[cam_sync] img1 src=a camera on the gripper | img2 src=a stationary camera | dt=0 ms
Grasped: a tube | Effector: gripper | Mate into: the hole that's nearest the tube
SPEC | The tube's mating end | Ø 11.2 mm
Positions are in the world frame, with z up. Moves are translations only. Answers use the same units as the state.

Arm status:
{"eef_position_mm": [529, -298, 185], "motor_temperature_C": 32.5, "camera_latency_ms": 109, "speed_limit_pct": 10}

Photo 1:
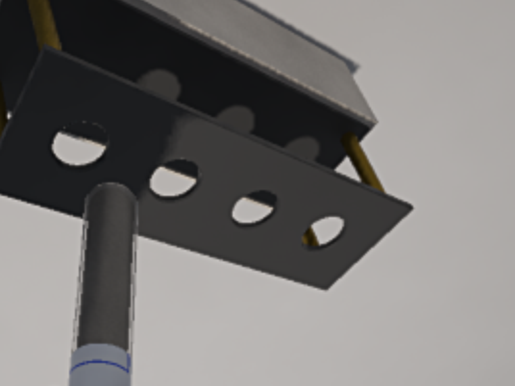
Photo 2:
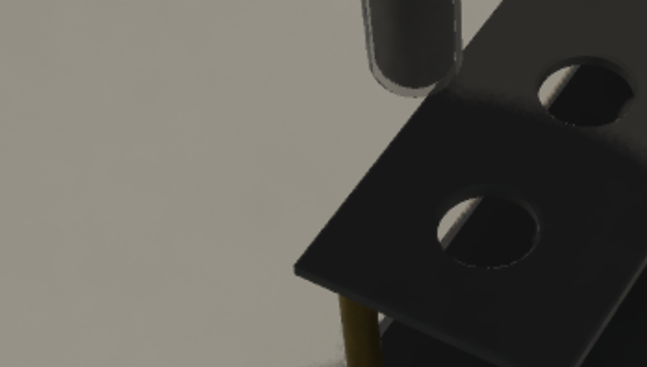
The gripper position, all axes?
[529, -298, 185]

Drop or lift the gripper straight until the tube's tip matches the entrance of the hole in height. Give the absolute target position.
[529, -298, 157]
